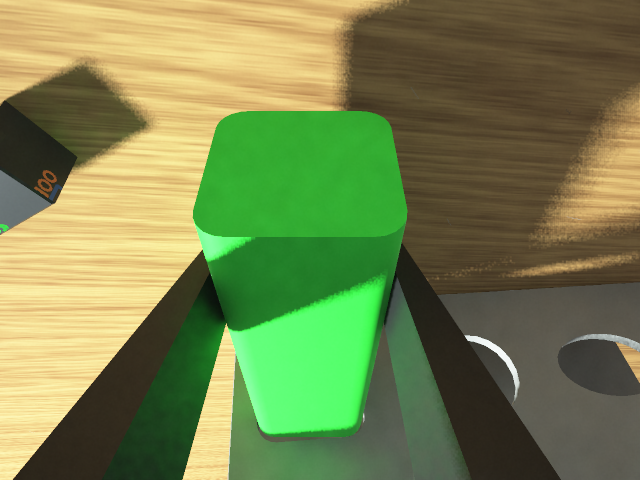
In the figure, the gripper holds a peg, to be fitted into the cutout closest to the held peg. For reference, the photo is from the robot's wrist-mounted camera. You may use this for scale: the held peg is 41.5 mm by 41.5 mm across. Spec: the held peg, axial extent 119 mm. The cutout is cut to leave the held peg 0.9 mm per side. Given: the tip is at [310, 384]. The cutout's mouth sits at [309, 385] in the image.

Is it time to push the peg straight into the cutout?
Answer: Not yet. Turn the peg 4.3 degrees anticlockwise, as seen from its rear end. Then guide it straight in.
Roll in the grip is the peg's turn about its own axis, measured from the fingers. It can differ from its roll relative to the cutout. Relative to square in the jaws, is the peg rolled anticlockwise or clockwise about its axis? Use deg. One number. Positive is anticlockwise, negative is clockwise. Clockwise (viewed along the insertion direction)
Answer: 0.0
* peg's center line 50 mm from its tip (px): [308, 325]
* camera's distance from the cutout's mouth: 19.1 cm
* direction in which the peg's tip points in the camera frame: [0.00, 0.67, 0.75]
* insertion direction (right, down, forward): [0.00, 0.67, 0.75]
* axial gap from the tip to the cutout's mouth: 0.2 mm
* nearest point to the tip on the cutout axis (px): [309, 384]
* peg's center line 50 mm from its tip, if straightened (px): [308, 325]
